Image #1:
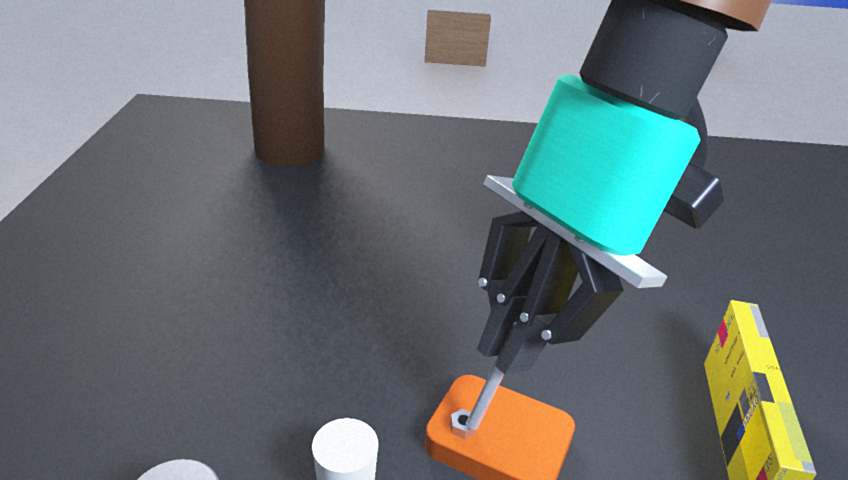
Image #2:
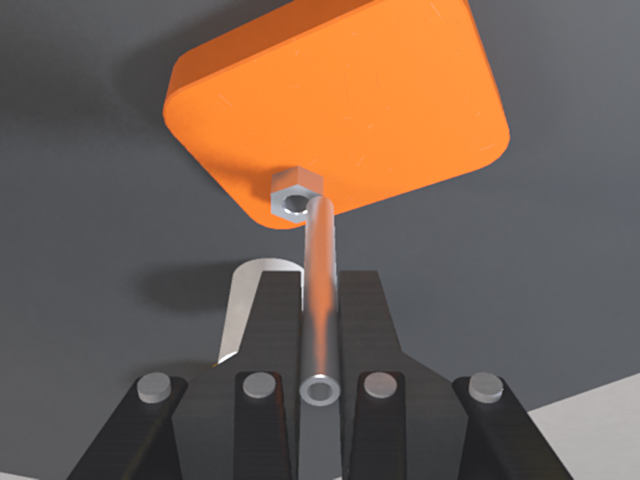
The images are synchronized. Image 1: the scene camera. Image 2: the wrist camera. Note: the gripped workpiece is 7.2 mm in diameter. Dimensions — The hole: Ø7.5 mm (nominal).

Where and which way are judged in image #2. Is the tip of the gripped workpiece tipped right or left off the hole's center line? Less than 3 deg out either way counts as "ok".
ok

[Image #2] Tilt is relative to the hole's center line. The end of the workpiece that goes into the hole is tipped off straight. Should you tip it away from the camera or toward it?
toward
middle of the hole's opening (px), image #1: (464, 419)
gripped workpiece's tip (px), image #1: (472, 425)
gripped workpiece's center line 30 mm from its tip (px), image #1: (492, 382)
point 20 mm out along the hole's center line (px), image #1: (467, 395)
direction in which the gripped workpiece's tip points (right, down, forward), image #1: [-0.35, 0.87, 0.35]
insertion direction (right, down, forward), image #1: [-0.06, 0.82, 0.57]
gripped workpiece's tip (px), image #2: (319, 208)
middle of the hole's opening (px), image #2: (296, 204)
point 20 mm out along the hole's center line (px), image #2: (294, 265)
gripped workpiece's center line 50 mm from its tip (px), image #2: (319, 327)
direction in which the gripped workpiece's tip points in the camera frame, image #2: [0.00, -0.51, 0.86]
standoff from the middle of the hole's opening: 1.5 mm
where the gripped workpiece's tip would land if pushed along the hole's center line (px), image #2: (320, 203)
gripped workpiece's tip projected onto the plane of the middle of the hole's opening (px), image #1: (471, 426)
